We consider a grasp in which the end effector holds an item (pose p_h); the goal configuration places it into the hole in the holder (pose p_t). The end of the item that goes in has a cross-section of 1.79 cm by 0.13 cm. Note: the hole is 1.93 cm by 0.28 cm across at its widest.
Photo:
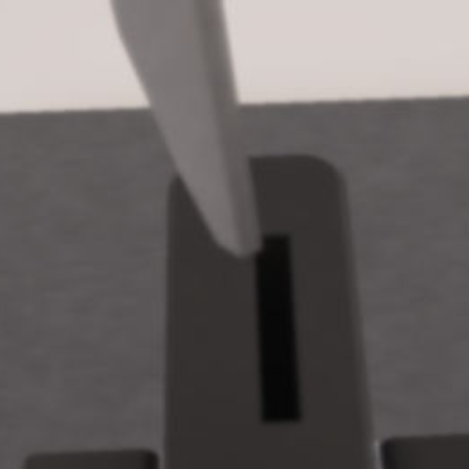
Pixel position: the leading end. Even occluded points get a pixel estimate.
(202,204)
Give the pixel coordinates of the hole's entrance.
(276,323)
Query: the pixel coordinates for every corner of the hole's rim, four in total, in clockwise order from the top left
(253,235), (289,234), (302,421), (261,423)
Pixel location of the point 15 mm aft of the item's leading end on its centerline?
(173,70)
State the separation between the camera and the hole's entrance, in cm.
10.9 cm
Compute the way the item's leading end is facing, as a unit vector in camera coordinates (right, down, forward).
[0.05, 0.36, 0.93]
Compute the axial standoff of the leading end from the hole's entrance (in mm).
11 mm
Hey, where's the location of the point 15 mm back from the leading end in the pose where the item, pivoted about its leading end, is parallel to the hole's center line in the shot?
(186,5)
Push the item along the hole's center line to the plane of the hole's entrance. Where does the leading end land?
(212,324)
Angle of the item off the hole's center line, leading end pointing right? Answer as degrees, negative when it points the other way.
+4
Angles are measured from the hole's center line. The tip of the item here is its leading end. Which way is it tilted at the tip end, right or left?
right
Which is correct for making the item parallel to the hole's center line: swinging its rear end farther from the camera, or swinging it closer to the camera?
farther
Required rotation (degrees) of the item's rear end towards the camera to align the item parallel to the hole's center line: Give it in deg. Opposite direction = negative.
-20
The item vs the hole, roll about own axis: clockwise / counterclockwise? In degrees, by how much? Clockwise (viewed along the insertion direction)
counterclockwise, 23 degrees
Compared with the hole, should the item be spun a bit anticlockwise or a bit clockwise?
clockwise
